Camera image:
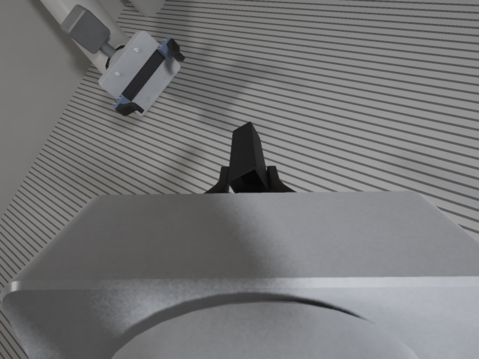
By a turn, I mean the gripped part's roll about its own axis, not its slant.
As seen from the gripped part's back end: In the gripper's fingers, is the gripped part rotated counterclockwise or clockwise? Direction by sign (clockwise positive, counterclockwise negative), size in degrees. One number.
-29
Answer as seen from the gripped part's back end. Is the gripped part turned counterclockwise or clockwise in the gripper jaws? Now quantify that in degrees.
counterclockwise, 29 degrees
